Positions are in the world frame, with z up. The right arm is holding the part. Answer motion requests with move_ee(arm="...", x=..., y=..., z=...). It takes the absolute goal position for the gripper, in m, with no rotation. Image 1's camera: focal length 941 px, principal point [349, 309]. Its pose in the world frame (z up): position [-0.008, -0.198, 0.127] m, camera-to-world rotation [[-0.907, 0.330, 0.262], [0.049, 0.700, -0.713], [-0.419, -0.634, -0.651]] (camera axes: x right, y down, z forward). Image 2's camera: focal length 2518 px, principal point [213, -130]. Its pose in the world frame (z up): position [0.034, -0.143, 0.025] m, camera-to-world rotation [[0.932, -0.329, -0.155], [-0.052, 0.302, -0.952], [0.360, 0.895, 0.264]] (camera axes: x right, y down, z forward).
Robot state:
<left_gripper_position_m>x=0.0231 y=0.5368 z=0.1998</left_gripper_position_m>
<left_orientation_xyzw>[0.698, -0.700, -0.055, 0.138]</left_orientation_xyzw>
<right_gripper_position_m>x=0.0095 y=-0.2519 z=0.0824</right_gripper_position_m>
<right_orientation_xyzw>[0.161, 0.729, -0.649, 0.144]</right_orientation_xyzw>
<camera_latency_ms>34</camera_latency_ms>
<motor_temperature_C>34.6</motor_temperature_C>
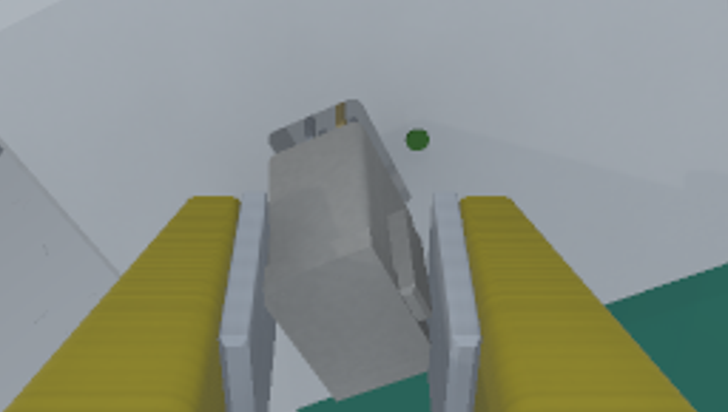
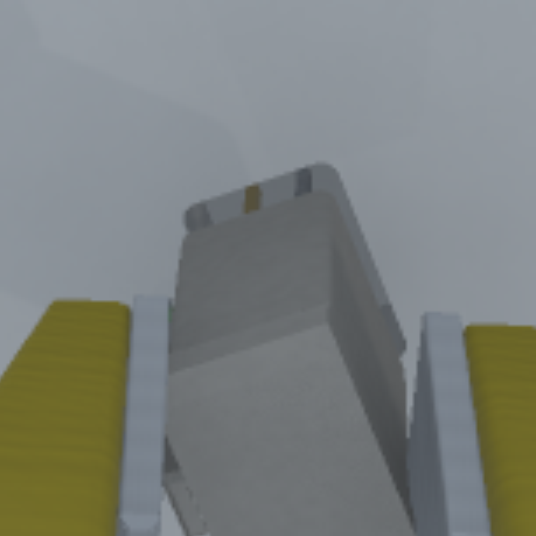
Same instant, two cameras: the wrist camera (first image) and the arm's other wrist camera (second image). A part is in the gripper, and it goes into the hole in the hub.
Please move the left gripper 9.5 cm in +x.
move_ee(arm="left", x=0.1181, y=0.5368, z=0.1998)
